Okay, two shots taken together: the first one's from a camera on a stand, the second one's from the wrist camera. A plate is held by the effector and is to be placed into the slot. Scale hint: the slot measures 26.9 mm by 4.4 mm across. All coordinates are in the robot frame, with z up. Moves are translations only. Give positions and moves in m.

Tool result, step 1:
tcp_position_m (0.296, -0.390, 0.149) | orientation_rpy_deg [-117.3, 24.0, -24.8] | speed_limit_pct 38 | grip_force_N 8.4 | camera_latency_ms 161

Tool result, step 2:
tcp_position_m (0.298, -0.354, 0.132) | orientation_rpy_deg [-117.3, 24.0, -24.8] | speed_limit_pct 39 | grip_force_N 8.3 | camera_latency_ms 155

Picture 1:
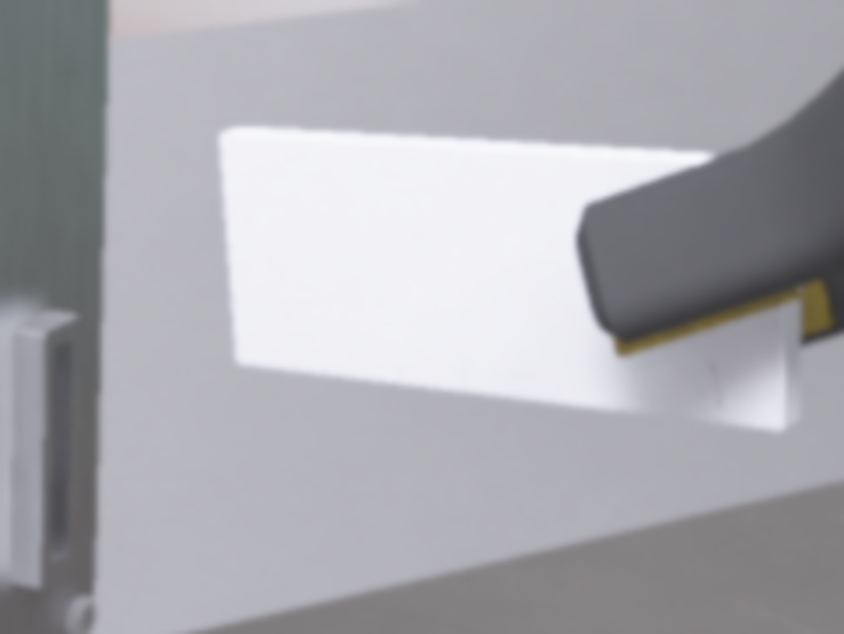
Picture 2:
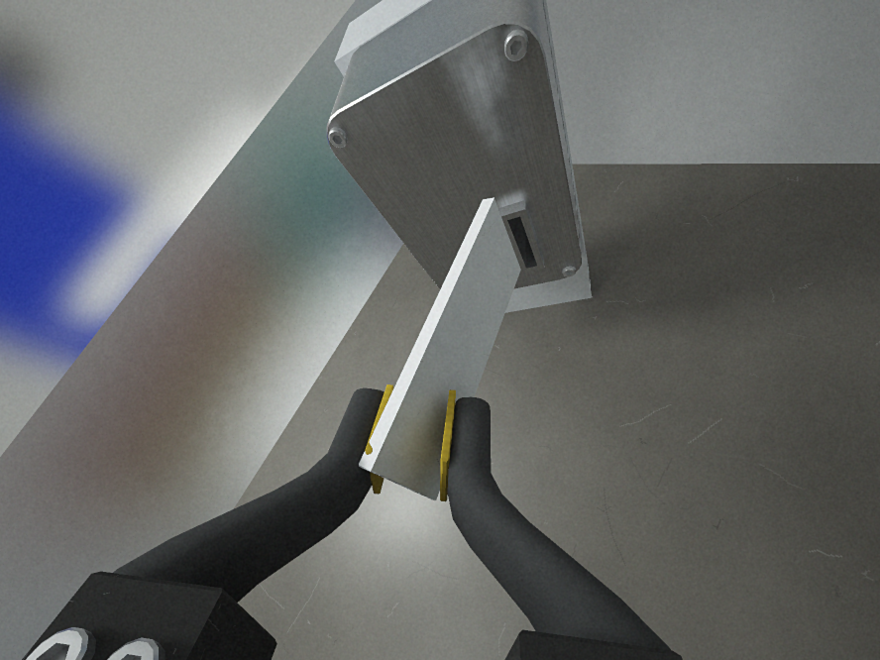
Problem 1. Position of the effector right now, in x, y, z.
(0.298, -0.354, 0.132)

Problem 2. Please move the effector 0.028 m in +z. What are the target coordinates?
(0.298, -0.354, 0.160)

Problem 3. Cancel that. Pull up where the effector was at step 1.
(0.296, -0.390, 0.149)
